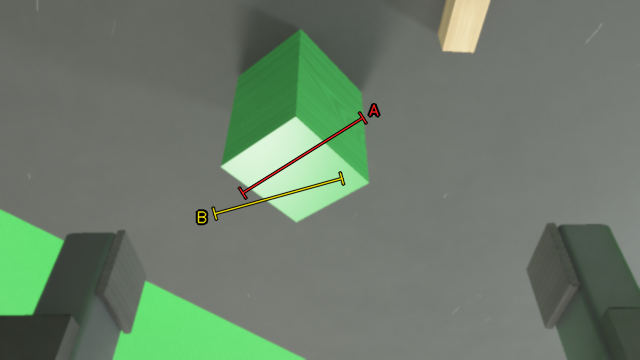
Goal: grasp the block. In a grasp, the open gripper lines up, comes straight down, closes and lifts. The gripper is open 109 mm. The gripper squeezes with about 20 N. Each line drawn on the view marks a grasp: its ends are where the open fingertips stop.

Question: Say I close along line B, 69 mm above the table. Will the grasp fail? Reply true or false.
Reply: true
